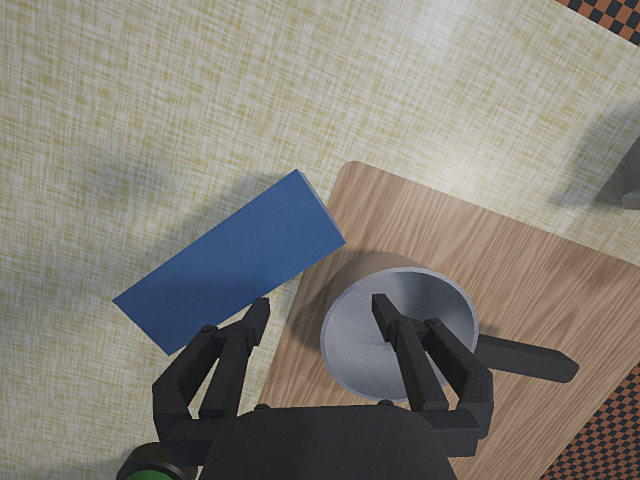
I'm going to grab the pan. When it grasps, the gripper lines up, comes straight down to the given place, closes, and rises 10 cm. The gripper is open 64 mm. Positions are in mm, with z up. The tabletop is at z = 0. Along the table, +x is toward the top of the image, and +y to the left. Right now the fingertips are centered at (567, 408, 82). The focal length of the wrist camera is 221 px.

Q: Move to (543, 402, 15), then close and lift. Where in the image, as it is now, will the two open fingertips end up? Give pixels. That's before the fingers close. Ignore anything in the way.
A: (291, 289) and (358, 287)

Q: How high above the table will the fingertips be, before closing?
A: 15 mm

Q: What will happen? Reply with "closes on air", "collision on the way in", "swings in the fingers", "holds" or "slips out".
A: swings in the fingers
